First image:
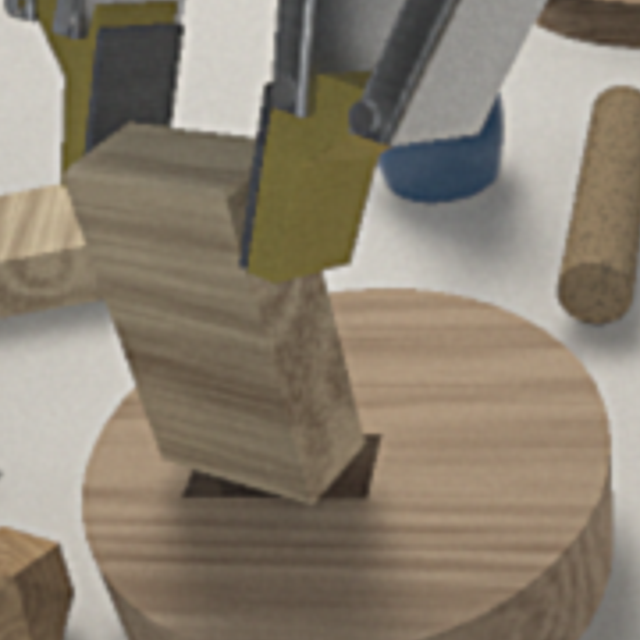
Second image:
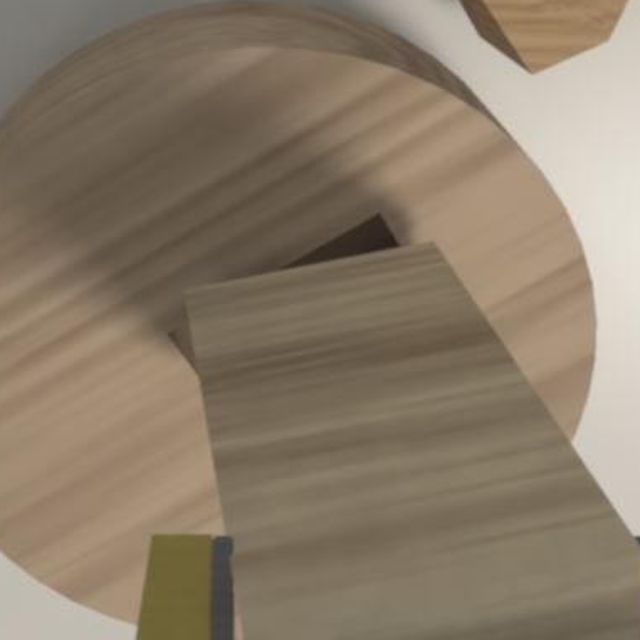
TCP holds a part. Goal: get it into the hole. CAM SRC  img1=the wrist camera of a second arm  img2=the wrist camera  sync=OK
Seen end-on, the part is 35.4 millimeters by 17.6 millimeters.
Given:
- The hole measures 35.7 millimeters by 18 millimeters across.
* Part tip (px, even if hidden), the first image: (263, 455)
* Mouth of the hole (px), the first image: (282, 464)
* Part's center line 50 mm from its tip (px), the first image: (193, 227)
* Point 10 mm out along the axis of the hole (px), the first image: (272, 425)
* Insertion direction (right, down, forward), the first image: [0.08, 0.71, 0.70]
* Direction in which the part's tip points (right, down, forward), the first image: [0.13, 0.73, 0.67]
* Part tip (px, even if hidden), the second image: (315, 316)
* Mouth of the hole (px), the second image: (302, 319)
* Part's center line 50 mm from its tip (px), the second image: (413, 566)
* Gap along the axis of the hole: 4.1 mm
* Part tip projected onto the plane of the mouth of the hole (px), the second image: (312, 302)
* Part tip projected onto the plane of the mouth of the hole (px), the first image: (267, 471)
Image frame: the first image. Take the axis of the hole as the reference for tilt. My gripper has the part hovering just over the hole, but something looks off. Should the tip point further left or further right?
Further left.
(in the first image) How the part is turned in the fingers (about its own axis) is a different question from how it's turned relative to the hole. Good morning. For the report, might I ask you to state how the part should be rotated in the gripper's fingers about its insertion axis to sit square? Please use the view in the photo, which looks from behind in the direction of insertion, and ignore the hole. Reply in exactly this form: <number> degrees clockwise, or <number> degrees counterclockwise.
9.0 degrees clockwise
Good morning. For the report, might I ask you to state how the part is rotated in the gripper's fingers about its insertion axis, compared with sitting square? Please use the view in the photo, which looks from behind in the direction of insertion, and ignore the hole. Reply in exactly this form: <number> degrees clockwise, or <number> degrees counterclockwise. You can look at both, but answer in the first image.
9.0 degrees counterclockwise
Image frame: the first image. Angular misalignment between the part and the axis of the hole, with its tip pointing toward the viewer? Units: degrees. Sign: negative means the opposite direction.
2.8
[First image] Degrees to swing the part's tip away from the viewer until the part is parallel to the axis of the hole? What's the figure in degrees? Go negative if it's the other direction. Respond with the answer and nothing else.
2.8
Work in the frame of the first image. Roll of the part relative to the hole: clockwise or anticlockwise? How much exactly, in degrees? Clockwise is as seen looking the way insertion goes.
Clockwise, 22.6°
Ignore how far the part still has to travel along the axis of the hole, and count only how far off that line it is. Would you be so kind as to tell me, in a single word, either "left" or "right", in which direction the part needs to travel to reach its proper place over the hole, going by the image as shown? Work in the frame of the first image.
right
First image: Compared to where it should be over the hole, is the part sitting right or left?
left
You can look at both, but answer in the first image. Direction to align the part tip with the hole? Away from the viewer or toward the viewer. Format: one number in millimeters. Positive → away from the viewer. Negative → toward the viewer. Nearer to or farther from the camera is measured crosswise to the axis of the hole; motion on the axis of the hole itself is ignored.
0.7
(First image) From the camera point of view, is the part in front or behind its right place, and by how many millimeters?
In front, 0.7 mm
